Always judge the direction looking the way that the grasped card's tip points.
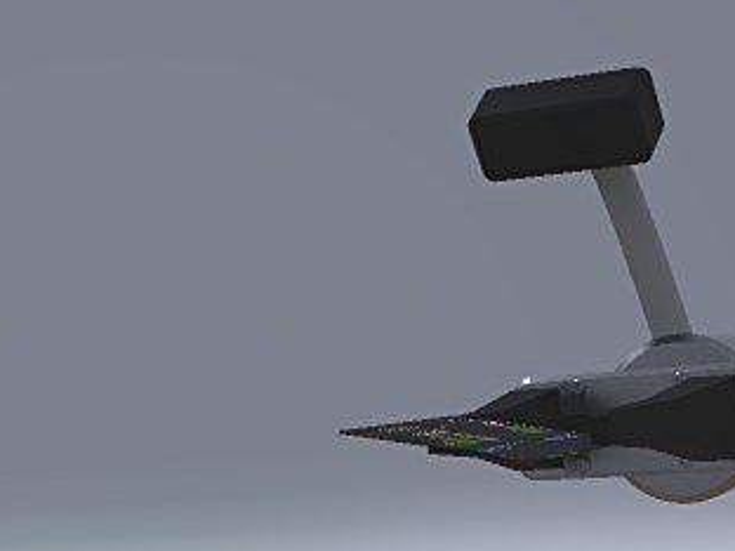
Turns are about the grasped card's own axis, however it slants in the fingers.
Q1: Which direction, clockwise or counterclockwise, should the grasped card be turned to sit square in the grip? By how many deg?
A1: Clockwise, 11 degrees
